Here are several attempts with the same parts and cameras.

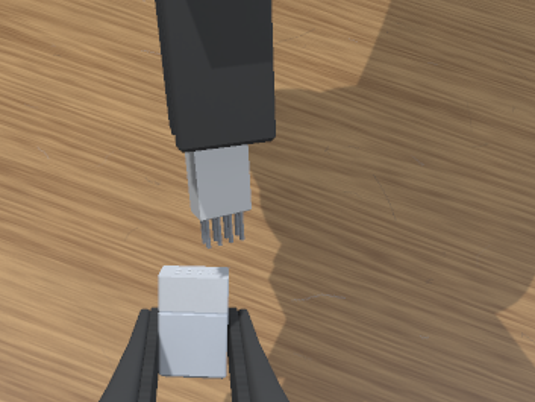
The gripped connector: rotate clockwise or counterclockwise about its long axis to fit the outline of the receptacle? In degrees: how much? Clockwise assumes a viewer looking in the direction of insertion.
clockwise, 22.5°
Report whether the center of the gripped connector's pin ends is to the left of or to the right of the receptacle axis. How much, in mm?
right, 6.2 mm
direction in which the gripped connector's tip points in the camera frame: [0.10, 0.89, 0.46]

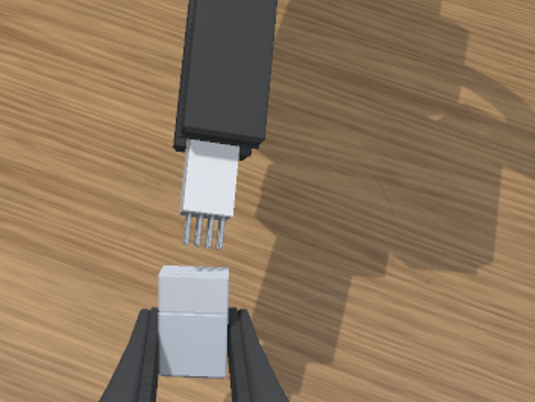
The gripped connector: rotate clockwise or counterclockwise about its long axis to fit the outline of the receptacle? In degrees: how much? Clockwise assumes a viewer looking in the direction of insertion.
clockwise, 12.4°
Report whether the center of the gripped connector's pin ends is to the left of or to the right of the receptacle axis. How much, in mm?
right, 1.7 mm
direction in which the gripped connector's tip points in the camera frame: [-0.10, 0.99, -0.10]

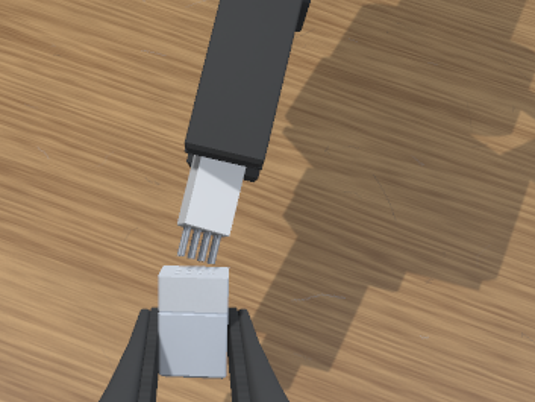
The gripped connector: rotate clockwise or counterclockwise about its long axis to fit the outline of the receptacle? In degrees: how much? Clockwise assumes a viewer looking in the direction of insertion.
clockwise, 21.1°
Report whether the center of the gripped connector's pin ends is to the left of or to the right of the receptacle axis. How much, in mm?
right, 0.2 mm
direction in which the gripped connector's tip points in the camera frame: [-0.24, 0.97, -0.07]

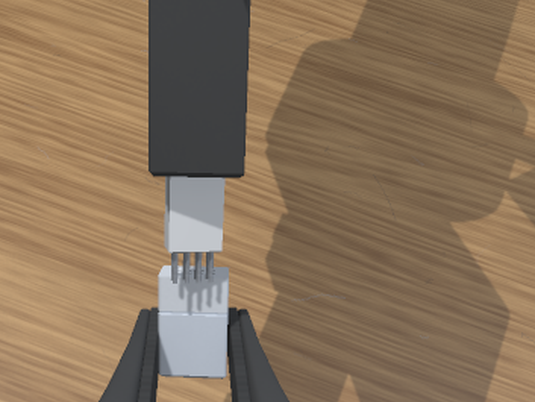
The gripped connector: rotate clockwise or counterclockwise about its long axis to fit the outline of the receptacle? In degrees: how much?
clockwise, 15.4°
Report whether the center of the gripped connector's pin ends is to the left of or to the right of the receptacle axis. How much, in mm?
left, 0.6 mm
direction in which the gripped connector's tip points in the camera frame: [-0.03, 0.97, 0.25]

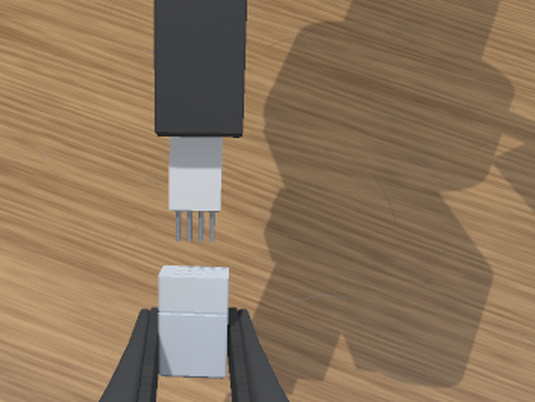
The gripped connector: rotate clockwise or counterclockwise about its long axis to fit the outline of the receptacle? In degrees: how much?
0.0°
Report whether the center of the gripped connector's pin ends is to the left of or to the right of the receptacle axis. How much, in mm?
0.0 mm
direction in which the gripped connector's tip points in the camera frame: [-0.01, 0.97, 0.23]

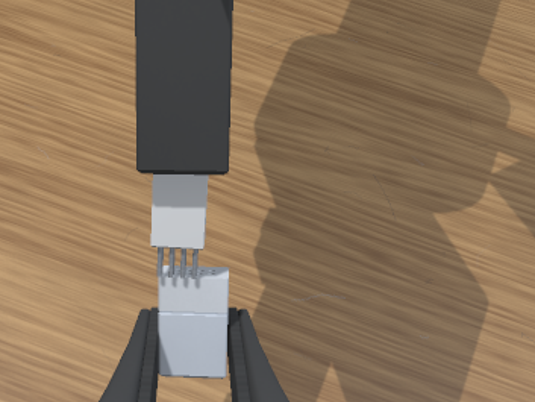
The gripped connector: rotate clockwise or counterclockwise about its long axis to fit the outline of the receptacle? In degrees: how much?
0.0°
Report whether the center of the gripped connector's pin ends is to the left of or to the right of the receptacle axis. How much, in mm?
left, 4.0 mm
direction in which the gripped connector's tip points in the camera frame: [-0.05, 0.97, 0.25]
